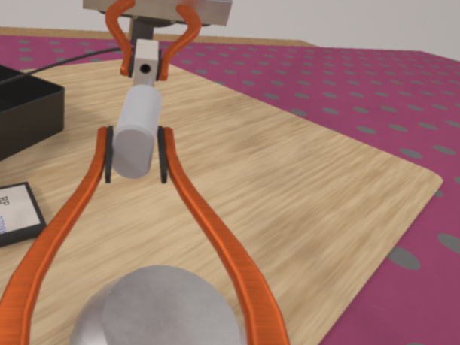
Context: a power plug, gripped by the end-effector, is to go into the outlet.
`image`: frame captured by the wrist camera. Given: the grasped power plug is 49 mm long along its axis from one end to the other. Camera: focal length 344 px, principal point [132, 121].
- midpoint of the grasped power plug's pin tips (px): [146, 94]
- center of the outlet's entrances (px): [143, 83]
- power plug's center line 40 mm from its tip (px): [135, 141]
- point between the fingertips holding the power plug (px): [135, 129]
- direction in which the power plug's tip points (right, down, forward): [0.17, -0.61, 0.77]
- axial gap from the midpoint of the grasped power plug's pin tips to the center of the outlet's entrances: 10 mm
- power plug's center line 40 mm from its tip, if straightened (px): [143, 142]
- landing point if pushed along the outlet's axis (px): [147, 84]
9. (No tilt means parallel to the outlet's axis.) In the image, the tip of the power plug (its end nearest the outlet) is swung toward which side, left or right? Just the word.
right
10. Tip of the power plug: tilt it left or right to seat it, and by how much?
Left by 6°
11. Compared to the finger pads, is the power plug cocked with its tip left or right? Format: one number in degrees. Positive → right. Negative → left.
10
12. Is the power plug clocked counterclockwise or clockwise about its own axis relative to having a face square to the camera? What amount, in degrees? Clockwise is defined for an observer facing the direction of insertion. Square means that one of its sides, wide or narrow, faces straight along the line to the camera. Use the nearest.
counterclockwise, 4 degrees
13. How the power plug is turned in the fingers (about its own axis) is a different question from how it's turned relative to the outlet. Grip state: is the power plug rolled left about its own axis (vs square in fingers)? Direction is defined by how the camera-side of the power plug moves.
no
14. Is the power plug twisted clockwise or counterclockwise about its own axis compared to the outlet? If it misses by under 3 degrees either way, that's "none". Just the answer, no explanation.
none
